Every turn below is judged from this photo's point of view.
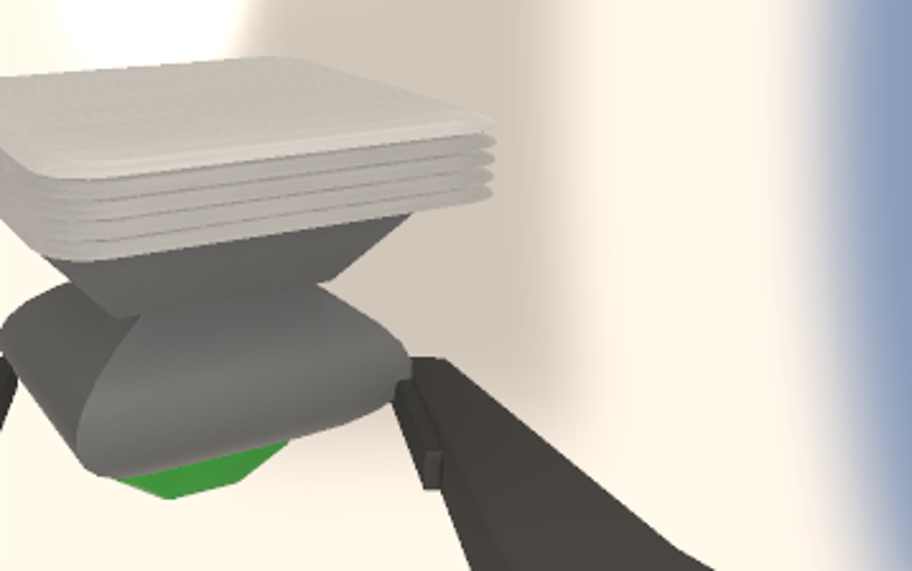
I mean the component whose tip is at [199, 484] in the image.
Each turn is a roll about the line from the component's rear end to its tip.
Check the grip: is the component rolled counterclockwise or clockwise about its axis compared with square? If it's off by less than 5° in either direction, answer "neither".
counterclockwise
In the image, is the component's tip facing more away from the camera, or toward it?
away
